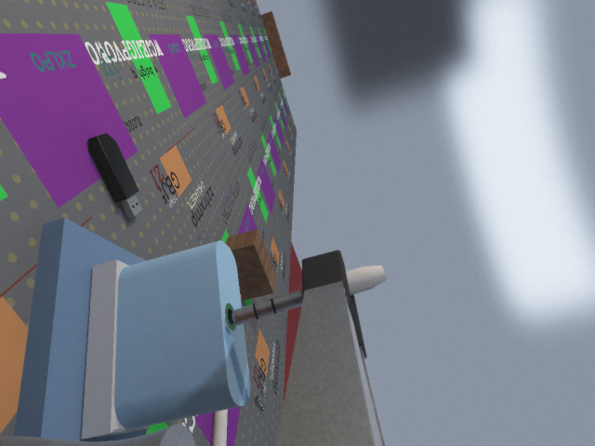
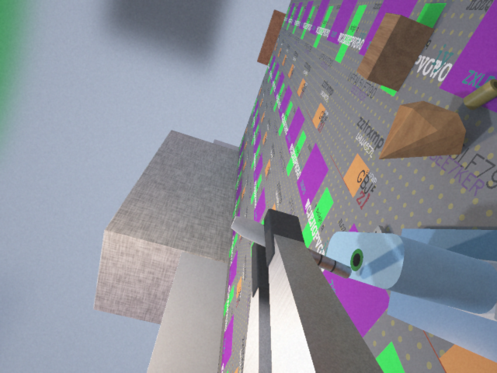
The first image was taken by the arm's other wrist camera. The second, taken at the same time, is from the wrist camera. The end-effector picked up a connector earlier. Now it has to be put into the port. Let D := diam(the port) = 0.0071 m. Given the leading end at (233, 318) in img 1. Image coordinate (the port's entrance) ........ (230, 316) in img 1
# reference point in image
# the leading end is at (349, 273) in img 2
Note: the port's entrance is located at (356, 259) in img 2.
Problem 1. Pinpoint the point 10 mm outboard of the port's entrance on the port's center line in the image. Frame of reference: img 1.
(252, 311)
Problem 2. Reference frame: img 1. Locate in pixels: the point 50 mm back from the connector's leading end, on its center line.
(351, 282)
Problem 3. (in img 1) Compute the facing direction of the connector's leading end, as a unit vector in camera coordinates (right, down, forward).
[-0.96, 0.28, -0.03]
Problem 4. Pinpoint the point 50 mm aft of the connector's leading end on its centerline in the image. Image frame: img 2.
(258, 233)
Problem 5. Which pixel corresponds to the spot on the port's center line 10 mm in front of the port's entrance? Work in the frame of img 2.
(339, 255)
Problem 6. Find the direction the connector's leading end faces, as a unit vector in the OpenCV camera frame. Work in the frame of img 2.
[0.91, 0.41, 0.03]
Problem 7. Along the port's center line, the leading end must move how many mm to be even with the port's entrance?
4 mm
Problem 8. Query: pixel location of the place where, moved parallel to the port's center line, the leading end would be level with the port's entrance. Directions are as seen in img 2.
(356, 275)
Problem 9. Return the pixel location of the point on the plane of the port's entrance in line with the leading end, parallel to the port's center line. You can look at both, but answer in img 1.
(224, 320)
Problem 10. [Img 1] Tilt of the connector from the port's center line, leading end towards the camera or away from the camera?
towards
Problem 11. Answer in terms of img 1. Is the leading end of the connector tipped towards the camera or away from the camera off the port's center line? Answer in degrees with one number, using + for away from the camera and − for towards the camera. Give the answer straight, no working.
-10
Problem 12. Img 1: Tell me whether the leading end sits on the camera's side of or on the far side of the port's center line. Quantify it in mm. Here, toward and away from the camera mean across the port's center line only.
camera's side, 8 mm
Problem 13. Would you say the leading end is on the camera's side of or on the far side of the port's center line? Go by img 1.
camera's side
